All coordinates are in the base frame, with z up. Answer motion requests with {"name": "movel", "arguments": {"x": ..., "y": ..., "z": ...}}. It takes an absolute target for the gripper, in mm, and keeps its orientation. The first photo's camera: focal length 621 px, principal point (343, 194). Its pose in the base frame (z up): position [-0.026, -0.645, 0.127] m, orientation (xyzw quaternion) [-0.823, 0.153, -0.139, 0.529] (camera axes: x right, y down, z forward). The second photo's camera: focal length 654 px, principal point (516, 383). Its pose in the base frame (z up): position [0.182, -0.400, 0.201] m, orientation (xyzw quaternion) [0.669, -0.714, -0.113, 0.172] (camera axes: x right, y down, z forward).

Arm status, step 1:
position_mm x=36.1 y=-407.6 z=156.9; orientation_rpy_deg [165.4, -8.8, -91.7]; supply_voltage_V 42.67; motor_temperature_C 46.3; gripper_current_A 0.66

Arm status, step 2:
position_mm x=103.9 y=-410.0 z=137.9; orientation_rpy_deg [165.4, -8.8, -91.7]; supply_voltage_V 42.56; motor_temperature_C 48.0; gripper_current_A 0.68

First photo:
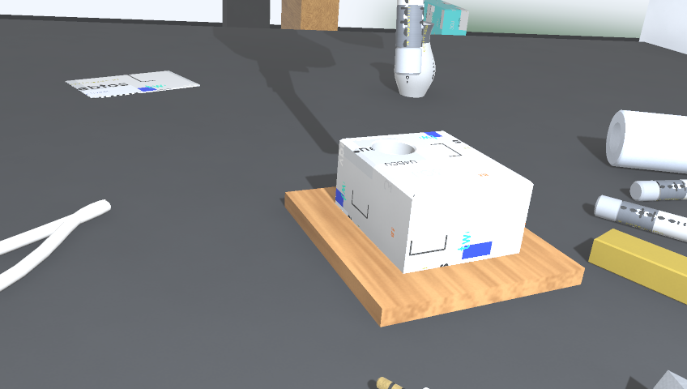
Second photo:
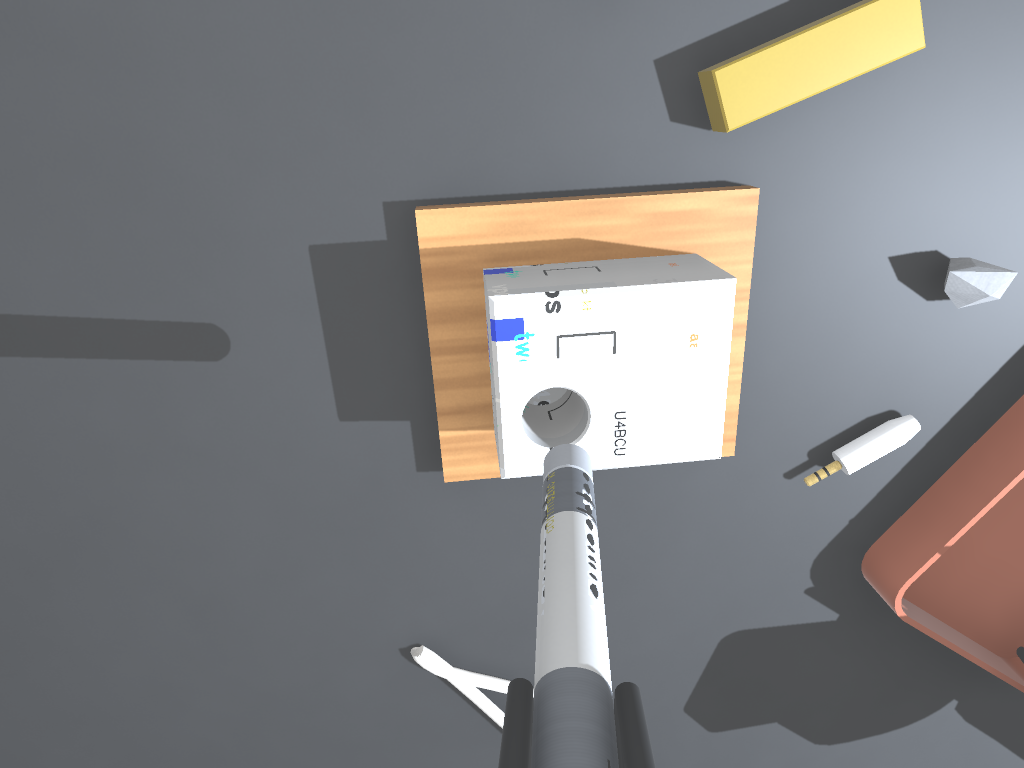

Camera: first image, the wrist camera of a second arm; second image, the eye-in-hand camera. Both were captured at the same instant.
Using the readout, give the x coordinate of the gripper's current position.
103.9
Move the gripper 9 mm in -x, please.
{"name": "movel", "arguments": {"x": 94.9, "y": -410.0, "z": 137.9}}
